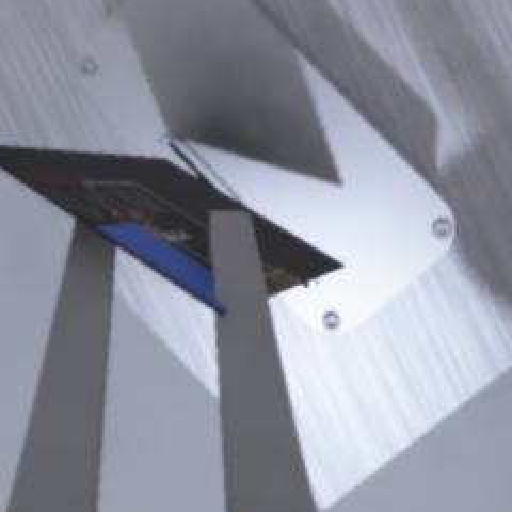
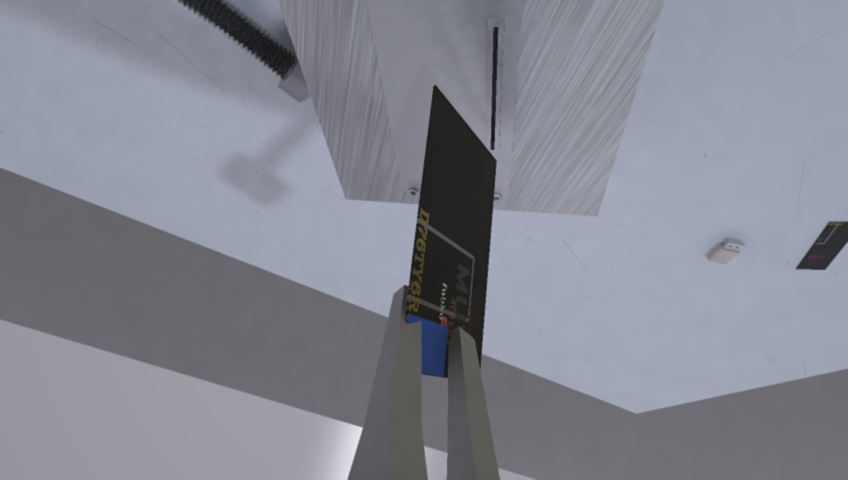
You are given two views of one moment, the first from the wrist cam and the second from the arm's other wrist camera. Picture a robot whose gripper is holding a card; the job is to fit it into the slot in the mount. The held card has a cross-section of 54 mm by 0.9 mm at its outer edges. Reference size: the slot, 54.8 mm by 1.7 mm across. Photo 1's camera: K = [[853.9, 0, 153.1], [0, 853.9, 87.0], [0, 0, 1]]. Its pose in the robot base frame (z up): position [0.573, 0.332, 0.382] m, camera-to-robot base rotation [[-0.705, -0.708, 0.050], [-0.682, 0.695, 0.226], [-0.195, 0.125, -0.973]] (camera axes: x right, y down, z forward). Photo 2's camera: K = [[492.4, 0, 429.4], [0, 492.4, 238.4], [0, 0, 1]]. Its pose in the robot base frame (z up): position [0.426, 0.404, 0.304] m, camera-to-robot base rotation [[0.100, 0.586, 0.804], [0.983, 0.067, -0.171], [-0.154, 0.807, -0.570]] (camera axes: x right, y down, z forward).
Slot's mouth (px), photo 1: (238, 214)
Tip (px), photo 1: (250, 210)
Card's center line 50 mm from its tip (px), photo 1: (172, 216)
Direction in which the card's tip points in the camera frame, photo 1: [0.41, 0.11, 0.90]
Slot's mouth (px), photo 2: (493, 95)
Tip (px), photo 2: (469, 127)
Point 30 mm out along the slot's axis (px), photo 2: (486, 153)
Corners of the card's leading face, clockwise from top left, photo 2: (435, 87), (438, 86), (495, 158), (493, 158)
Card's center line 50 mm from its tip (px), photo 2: (455, 263)
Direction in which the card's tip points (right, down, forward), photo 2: [0.11, -0.95, 0.28]
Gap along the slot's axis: 16 mm
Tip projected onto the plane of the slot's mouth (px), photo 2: (473, 97)
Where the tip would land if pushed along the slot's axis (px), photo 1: (255, 194)
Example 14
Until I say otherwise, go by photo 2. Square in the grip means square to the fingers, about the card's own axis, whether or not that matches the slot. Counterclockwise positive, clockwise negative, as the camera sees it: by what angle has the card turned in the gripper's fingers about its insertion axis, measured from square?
-29°
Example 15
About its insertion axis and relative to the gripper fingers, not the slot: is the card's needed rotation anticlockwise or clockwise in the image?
anticlockwise
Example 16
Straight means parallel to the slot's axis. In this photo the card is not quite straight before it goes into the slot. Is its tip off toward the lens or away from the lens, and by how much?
Toward the lens, 19°
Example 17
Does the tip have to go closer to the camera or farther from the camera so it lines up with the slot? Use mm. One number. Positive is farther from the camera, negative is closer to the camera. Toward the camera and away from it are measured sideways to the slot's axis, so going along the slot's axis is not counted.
-2
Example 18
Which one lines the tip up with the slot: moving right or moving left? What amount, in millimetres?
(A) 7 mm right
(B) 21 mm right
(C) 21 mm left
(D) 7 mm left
A
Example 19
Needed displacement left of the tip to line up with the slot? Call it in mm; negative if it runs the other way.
-7
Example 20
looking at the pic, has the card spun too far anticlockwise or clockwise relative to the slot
anticlockwise
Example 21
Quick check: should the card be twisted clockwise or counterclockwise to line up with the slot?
clockwise
